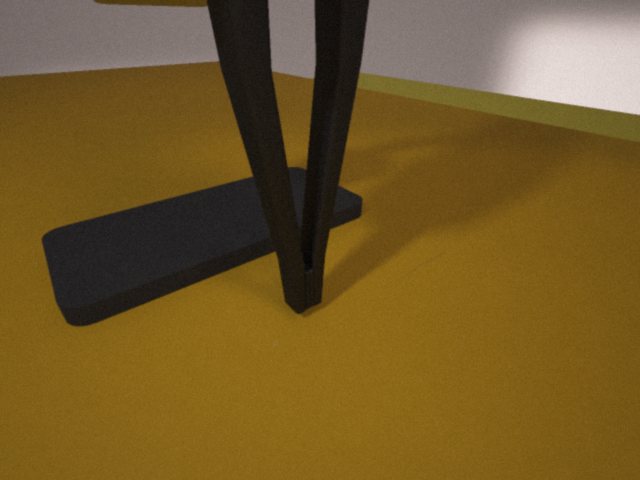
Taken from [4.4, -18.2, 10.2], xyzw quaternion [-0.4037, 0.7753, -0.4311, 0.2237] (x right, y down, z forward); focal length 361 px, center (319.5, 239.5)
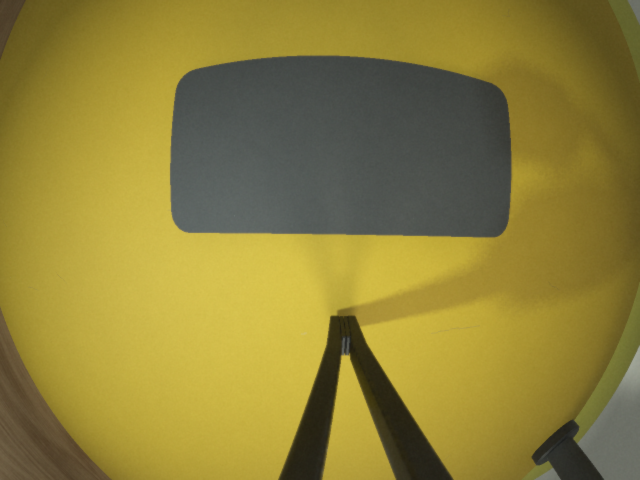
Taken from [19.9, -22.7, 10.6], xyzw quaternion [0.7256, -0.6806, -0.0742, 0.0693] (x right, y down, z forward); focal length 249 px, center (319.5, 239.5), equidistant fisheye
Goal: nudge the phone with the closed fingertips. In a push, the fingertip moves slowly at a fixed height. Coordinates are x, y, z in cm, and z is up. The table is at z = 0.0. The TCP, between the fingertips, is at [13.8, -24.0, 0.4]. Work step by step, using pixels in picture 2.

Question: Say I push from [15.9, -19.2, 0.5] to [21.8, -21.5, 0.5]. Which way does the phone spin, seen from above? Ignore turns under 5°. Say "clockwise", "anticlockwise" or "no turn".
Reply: Center of mass: [350, 141]
Path: [240, 276] to [297, 140]
Looking along the push, its line passes 2.0 cm left of the center of mass.
Pushing on the left turns it clockwise.
Answer: clockwise
